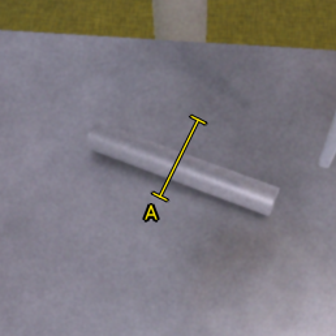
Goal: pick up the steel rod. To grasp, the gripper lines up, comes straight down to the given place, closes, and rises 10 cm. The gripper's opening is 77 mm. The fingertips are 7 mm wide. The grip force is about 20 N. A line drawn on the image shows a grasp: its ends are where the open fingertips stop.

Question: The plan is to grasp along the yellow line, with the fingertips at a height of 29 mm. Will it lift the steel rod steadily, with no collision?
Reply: No.
